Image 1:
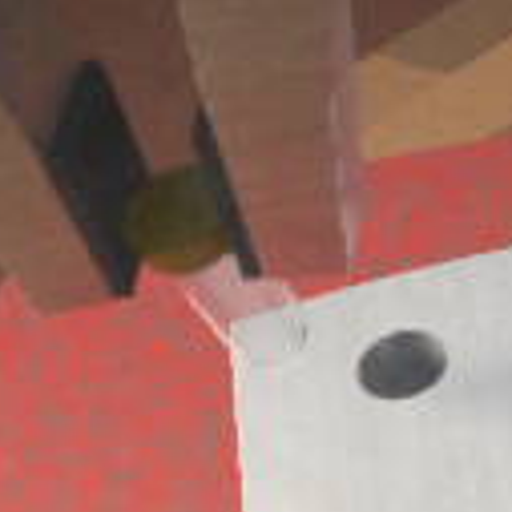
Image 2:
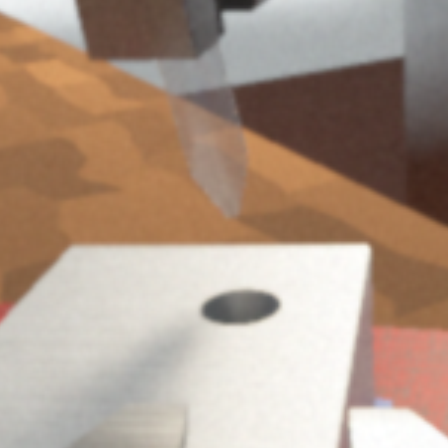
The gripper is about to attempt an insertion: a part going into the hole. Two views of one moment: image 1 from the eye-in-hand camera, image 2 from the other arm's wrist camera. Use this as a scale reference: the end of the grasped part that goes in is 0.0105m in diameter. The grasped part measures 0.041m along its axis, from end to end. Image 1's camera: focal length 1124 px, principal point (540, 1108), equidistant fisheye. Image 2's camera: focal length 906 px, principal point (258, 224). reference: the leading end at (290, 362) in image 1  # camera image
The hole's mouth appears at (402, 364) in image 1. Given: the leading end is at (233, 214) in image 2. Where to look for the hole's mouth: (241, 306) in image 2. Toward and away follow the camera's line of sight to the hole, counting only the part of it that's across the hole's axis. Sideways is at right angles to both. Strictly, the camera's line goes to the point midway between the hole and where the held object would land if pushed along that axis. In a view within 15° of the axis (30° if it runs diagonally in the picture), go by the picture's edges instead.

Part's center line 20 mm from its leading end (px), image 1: (241, 295)
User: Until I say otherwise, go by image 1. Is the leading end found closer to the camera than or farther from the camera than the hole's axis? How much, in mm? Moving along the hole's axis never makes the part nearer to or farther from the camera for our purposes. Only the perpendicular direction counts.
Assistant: 0 mm
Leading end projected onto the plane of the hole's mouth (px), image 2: (238, 272)
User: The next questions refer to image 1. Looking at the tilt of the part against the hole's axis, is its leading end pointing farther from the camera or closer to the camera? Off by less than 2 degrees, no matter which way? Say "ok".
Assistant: Farther
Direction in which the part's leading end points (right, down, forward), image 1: [0.10, -0.18, 0.98]
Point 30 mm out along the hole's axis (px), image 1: (344, 231)
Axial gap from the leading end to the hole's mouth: 11 mm
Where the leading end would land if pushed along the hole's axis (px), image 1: (315, 404)
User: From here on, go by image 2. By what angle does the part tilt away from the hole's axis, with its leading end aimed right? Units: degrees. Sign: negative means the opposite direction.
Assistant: 10
